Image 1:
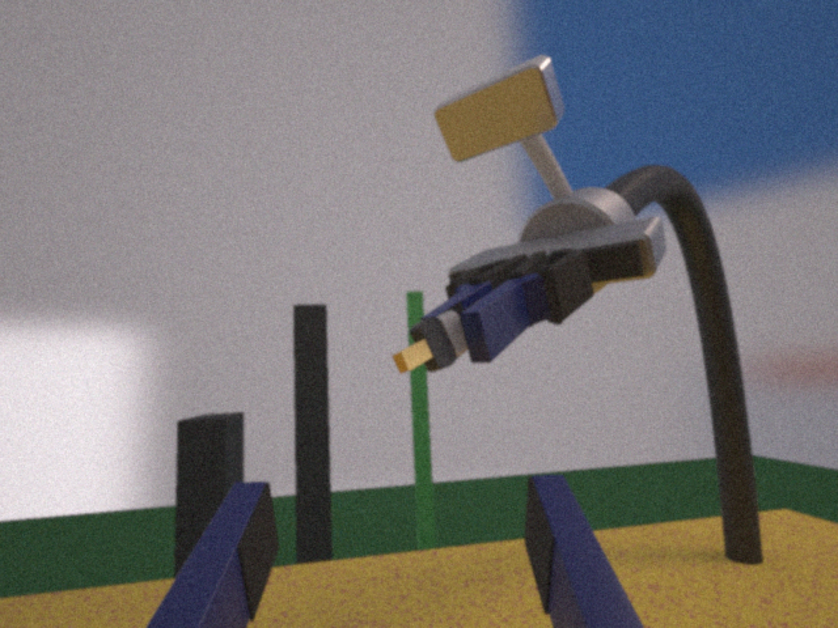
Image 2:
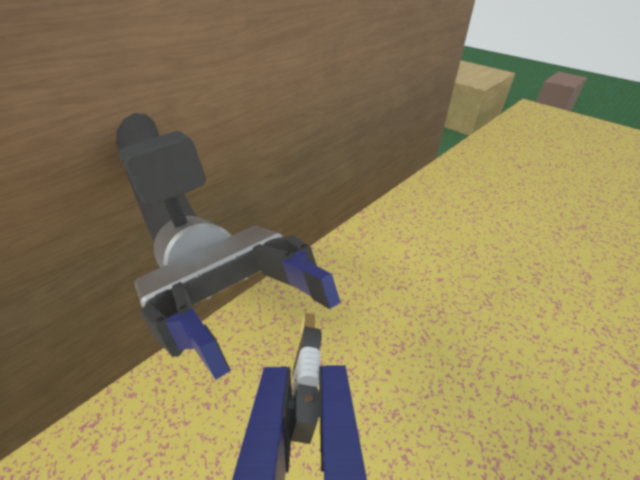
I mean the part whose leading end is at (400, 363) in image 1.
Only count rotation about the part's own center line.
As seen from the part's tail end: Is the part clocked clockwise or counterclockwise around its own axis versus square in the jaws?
clockwise
